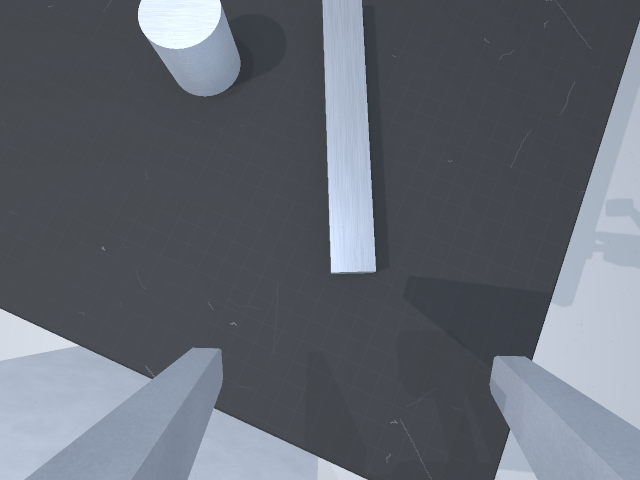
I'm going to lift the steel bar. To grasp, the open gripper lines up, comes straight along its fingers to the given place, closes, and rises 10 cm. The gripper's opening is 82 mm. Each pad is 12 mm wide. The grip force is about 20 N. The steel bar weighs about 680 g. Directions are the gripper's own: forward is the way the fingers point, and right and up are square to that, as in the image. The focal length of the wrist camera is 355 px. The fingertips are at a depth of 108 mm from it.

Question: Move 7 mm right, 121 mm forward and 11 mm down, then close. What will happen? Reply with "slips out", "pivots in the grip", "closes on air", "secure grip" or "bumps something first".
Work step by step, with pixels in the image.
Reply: Open fingertips: [287, 264] and [415, 267]
Their height above the table: 10 mm
Way in: clear.
The fingers overlap it by 7 mm from their tips.
Width at the pads: 28 mm
Once gripped, the pads press on it head-on.
Weight: about 680 g
Center of mass: [346, 129]
That's more twist than the pads can resist.
Answer: pivots in the grip

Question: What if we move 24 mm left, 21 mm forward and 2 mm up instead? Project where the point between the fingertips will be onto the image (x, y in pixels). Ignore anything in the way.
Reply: [286, 325]

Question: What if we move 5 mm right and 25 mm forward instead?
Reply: [364, 326]
